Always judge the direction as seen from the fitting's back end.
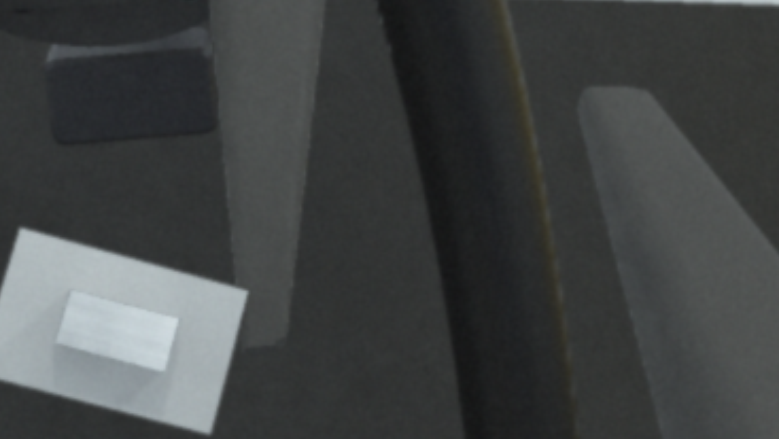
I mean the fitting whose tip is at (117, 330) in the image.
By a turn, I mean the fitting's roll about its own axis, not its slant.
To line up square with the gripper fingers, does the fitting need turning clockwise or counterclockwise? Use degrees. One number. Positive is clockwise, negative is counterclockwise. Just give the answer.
20
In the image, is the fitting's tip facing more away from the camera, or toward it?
Toward
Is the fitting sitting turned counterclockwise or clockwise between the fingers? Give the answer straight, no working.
Counterclockwise
